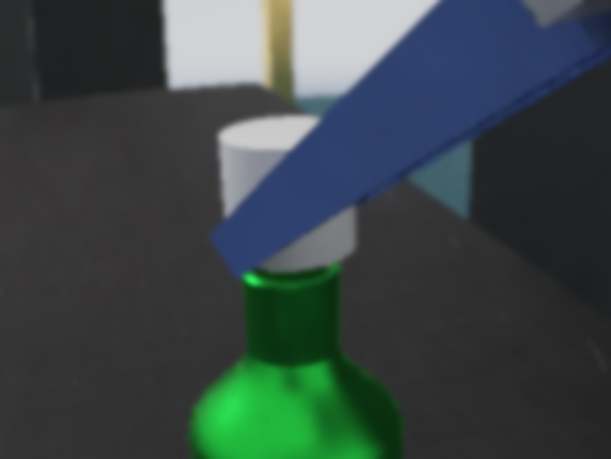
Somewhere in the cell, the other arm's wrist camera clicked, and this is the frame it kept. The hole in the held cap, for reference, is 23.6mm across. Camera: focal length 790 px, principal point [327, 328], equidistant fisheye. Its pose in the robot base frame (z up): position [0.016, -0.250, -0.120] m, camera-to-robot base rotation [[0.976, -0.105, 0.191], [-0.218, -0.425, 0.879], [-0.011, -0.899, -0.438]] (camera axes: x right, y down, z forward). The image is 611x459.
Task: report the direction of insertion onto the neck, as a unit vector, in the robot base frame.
[0.00, 0.00, -1.00]

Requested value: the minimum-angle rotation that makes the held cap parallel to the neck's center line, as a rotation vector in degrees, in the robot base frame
[-2, 1, 0]

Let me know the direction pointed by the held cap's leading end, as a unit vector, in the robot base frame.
[0.02, 0.03, -1.00]

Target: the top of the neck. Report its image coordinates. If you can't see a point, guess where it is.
[290, 266]

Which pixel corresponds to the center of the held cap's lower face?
[291, 245]

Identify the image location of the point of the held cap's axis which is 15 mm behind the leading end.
[288, 181]

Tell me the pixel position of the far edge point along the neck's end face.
[290, 250]

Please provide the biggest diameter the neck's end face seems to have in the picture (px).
94

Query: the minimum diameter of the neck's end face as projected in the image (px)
34

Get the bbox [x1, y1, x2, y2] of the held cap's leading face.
[228, 223, 354, 270]

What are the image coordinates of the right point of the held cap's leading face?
[354, 242]

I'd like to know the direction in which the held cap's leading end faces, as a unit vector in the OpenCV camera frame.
[0.02, 0.88, 0.47]

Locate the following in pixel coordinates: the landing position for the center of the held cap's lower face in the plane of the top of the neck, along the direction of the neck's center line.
[292, 266]

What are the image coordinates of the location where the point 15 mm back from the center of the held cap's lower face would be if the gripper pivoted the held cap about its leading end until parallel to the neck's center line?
[289, 180]
